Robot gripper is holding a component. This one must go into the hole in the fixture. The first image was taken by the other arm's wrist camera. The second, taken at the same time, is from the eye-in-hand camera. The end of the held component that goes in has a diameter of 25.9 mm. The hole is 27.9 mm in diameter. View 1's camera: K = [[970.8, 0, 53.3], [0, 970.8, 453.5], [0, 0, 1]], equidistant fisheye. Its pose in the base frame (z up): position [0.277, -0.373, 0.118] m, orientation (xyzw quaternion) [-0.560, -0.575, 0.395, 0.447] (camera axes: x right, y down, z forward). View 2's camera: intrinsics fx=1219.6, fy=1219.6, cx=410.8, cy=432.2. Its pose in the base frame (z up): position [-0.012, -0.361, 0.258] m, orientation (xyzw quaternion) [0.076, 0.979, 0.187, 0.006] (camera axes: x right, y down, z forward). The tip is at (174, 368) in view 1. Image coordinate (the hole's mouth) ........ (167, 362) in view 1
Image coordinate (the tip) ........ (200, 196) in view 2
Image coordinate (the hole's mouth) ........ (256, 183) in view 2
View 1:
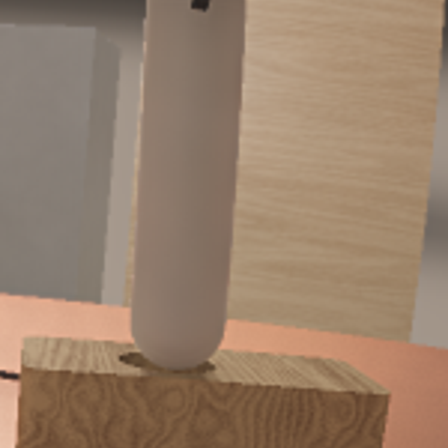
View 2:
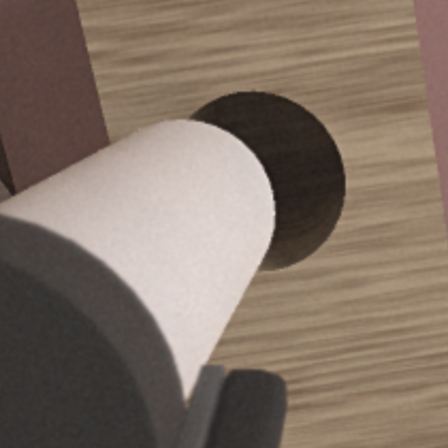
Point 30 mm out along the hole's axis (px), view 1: (177, 255)
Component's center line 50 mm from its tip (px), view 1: (186, 182)
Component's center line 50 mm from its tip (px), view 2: (130, 266)
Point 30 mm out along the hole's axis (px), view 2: (233, 224)
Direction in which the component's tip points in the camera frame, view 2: [0.00, -0.34, 0.94]
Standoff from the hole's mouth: 0.2 mm
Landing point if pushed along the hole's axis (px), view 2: (200, 196)
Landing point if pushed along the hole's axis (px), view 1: (174, 369)

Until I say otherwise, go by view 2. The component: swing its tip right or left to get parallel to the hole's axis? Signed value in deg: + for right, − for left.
-1

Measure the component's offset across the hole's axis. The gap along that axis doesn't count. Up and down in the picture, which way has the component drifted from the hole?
Down

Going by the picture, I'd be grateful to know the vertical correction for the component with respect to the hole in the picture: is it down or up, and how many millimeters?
Up, 1.9 mm

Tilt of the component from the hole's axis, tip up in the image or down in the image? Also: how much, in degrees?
Down, 1°
